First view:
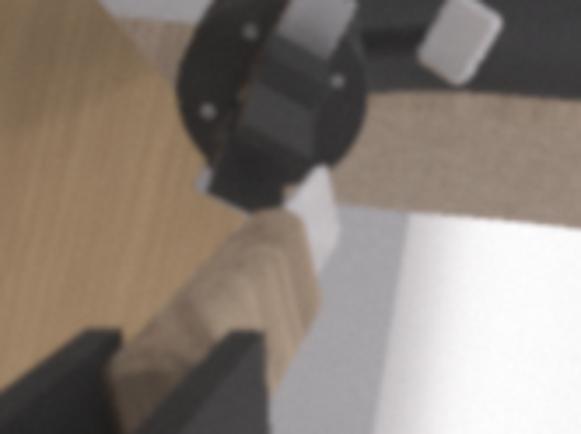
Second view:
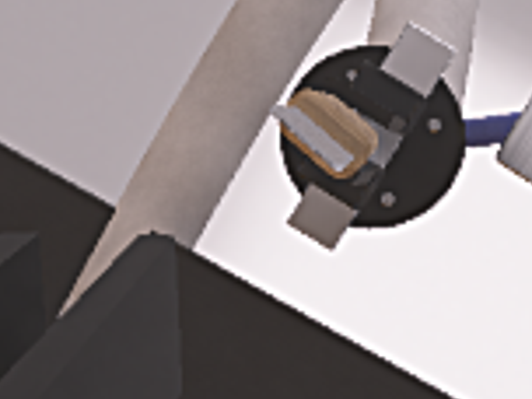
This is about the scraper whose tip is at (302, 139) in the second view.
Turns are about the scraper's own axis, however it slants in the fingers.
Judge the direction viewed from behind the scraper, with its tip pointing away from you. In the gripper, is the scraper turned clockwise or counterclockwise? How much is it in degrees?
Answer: 10° counterclockwise

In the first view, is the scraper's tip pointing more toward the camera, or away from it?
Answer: away

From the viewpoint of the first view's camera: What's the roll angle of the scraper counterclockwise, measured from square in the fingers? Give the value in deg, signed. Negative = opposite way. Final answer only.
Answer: 10

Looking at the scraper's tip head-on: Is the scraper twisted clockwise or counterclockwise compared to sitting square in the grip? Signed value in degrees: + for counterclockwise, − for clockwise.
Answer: -10
